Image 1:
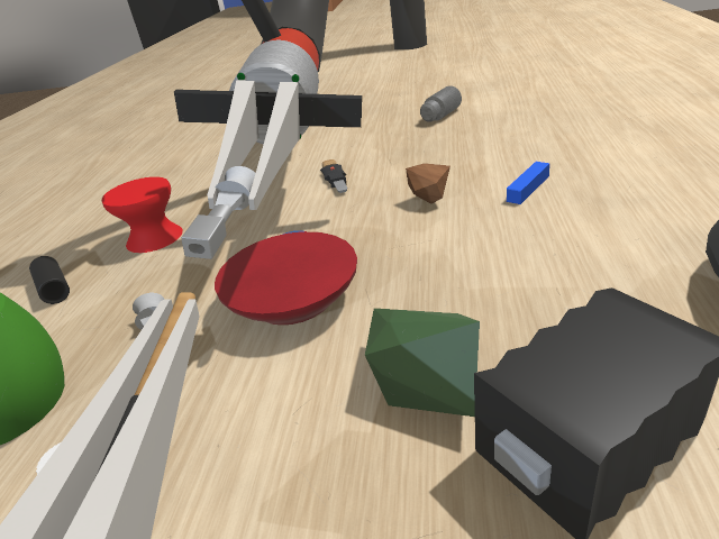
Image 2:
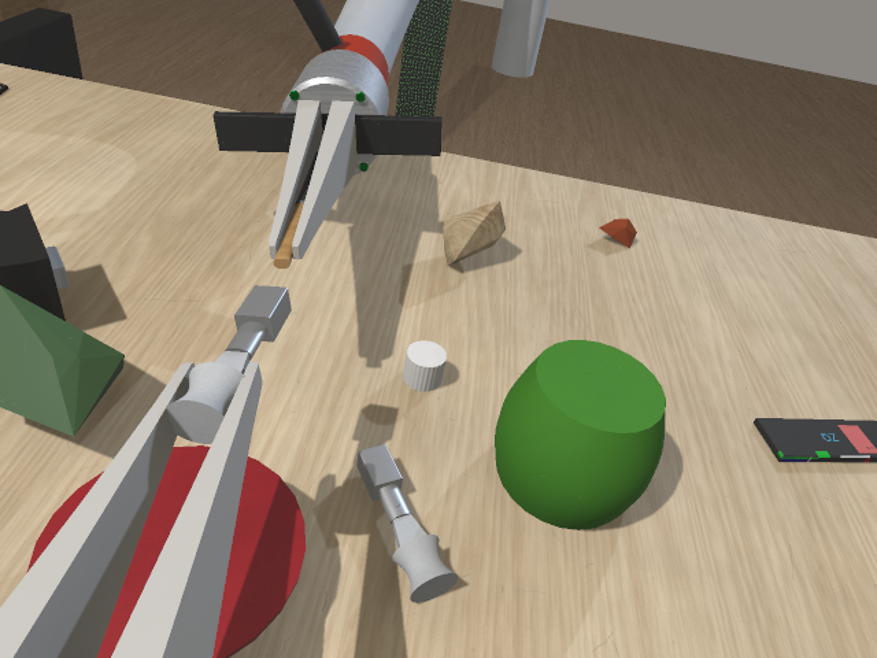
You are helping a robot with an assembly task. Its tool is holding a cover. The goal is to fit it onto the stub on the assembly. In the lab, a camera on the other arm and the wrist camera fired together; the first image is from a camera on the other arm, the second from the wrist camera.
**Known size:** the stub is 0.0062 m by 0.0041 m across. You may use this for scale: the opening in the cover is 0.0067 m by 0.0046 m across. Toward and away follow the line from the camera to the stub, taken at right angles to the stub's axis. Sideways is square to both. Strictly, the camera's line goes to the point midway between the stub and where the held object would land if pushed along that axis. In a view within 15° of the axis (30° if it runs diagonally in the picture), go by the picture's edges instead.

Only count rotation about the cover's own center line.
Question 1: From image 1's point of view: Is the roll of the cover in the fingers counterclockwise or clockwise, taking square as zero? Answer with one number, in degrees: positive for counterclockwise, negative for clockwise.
0
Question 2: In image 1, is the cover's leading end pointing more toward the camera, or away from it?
toward
